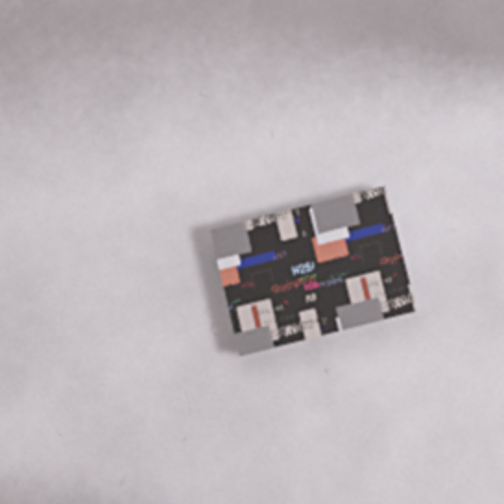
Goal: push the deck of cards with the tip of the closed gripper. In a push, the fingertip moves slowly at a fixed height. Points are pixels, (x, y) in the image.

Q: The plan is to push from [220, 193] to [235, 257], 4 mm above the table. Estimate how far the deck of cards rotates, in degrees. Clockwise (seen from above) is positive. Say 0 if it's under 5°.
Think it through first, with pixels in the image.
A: In the image, it goes mostly down.
The center of mass is at [314, 270].
The push's line passes left of the center of mass.
Pushing down, left of the center of mass, turns it counterclockwise.
Answer: -15
